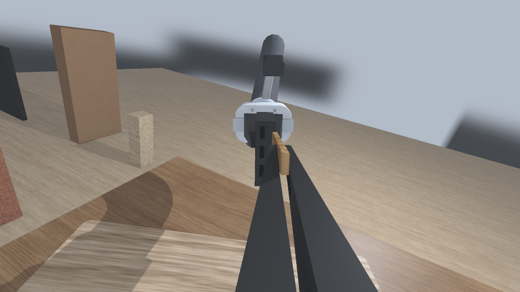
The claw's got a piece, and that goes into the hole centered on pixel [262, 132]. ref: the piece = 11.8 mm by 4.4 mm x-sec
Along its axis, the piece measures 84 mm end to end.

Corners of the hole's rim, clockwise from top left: (259, 126), (265, 126), (264, 139), (259, 139)
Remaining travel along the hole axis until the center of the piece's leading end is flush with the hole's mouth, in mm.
Can't tell exactly from nearly end-on: roughly 5 to 27 mm. A side view would settle it.
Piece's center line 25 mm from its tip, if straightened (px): (276, 146)
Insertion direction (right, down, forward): [0.00, -0.27, 0.96]
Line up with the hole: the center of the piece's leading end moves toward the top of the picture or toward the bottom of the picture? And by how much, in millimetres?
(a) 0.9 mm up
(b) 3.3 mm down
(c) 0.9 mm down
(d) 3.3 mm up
d
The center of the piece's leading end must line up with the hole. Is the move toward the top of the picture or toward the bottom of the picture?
Up
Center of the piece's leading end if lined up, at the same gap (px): (262, 135)
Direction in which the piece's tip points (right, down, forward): [0.00, -0.18, 0.98]
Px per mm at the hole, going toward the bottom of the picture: 1.1
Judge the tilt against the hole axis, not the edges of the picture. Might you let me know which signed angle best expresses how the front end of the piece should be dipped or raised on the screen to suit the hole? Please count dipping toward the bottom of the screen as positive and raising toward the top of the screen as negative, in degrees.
-5°
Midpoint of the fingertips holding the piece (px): (279, 147)
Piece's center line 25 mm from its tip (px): (276, 143)
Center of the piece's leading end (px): (274, 138)
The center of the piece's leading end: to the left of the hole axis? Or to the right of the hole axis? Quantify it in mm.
10.5 mm right
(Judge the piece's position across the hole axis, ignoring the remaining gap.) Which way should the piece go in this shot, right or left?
It should go left.
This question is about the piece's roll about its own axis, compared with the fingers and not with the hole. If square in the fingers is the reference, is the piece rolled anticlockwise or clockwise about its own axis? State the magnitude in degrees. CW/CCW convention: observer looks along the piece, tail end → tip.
0 degrees
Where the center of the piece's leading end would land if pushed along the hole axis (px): (273, 136)
